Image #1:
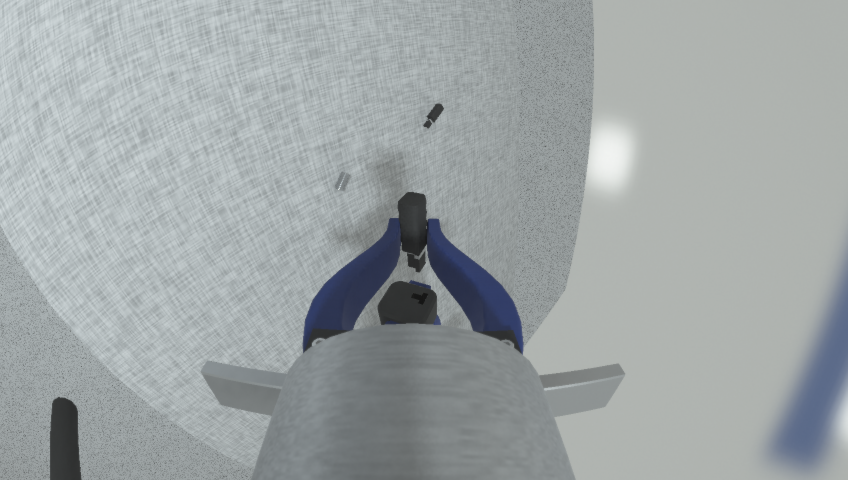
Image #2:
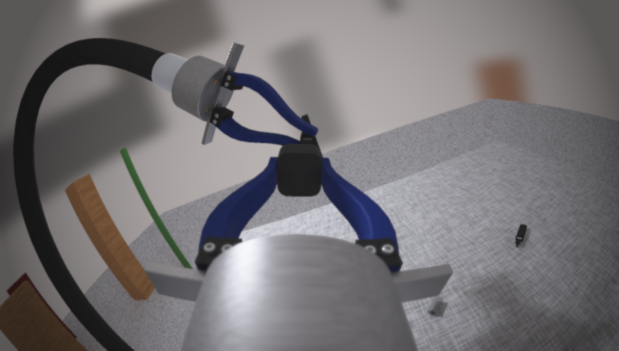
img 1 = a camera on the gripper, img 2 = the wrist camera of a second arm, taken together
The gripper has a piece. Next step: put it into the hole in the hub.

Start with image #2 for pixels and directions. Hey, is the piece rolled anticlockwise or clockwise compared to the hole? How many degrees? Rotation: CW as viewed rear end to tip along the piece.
2 deg clockwise
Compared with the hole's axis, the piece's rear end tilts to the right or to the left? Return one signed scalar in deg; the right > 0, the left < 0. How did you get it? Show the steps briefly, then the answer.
Tip at (306, 147)
30 mm back along its center line: (307, 139)
If it were straight, that would be at (306, 138)
The difference has a component of 1.3 px to the right
At about 0.9 px/mm, that's 1.3 / 0.9 = 1.4 mm
Its rear end leans asin(1.4 / 30) = 3° that way, so its tip points to the left
Answer: 3
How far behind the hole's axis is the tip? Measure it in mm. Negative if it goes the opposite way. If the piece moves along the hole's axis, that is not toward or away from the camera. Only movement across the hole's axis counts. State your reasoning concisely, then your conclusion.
Image #2: tip at (306, 147), hole at (306, 157)
Image #1: tip at (416, 266), hole at (418, 296)
Let g be the gap along the axis, d the offset away from image #2's camera, and s the offset to the right in image #2
s ≈ 1.0 mm
In image #2 it looks 9.8 mm out along the axis: 0.37 g - 0.93 d + 0.01 s = 9.8
In image #1 it looks 20.1 mm out along the axis: 0.63 g + 0.39 d + 0.67 s = 20.1
Solving: g = 30.0 mm, d = 1.4 mm
Answer: 1.4
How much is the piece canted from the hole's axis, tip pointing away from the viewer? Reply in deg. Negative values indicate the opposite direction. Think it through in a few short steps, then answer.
Tip at (306, 147)
30 mm back along its center line: (307, 139)
If it were straight, that would be at (306, 138)
The difference has a component of 0.9 px away from the viewer
At about 0.86 px/mm, that's 0.9 / 0.86 = 1.0 mm
Its rear end leans asin(1.0 / 30) = 2° that way, so its tip points toward the viewer
Answer: -2
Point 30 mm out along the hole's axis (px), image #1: (417, 268)
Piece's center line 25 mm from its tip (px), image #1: (414, 236)
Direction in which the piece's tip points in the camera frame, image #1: [0.03, 0.80, 0.60]
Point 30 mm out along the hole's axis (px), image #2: (305, 145)
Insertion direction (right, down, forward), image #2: [0.04, 0.44, -0.90]
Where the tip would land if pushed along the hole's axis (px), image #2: (307, 158)
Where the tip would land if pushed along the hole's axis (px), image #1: (417, 295)
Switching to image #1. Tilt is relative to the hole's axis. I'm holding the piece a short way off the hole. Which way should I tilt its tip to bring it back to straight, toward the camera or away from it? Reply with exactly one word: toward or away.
away
